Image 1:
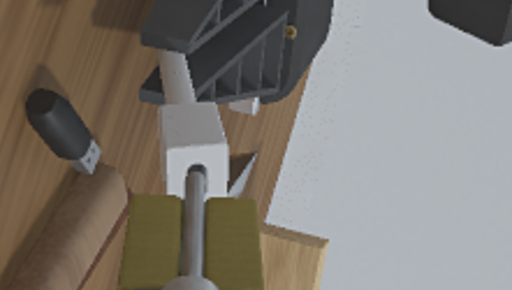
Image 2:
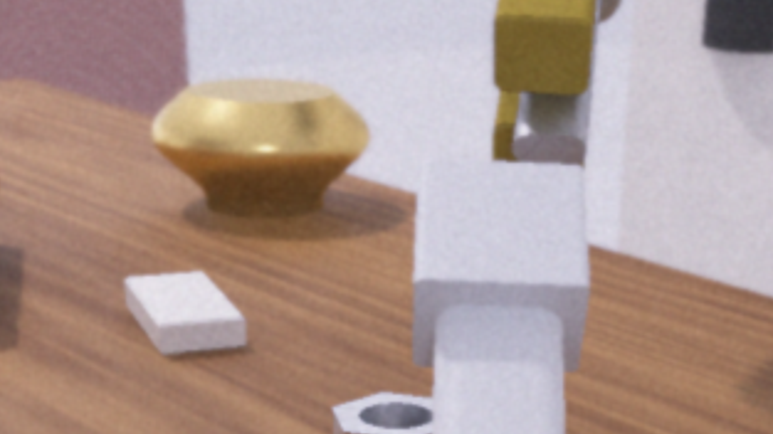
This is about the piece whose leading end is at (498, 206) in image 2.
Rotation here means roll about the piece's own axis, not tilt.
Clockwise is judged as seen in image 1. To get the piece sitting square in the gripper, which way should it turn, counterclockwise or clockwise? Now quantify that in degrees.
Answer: 3 degrees clockwise
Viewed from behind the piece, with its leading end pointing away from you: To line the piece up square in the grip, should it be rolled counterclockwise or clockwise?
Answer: Counterclockwise
